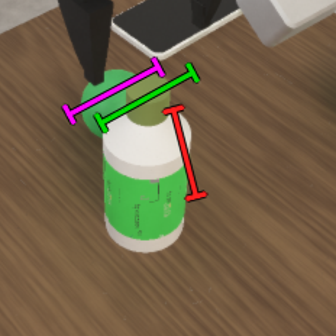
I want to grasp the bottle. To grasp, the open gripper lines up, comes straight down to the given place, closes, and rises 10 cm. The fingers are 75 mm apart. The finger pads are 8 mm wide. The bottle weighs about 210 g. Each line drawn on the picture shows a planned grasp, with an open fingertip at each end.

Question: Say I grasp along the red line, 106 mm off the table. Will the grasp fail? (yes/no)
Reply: yes
